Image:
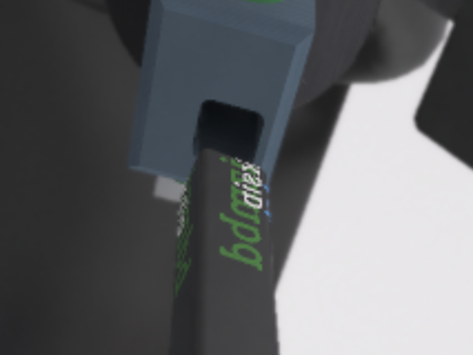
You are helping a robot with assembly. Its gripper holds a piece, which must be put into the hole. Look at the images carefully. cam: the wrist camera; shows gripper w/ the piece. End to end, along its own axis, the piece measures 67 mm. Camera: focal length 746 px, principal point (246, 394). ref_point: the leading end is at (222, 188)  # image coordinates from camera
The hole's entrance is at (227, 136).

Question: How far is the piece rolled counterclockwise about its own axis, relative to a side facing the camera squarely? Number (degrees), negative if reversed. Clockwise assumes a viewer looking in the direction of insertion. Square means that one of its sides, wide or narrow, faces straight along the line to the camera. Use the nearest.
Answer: -22.5

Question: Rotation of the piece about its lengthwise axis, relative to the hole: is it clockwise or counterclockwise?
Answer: Clockwise

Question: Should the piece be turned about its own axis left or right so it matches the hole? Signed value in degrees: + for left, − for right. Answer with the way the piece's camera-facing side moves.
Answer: 9.7

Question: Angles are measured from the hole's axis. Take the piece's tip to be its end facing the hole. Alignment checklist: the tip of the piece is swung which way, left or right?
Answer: left

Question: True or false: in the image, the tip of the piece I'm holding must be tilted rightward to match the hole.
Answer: True

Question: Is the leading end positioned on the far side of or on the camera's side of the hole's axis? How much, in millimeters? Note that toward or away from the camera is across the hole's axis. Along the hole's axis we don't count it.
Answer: Camera's side, 4.4 mm

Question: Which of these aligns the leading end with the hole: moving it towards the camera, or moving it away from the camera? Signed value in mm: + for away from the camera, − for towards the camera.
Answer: 4.4
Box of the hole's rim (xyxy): [189, 96, 266, 172]
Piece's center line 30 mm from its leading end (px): (222, 316)
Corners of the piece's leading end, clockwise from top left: (201, 145), (269, 171), (240, 228), (176, 205)
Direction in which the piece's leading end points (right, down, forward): [-0.02, -0.73, 0.68]
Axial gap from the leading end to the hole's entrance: 25.7 mm
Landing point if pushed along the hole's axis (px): (235, 114)
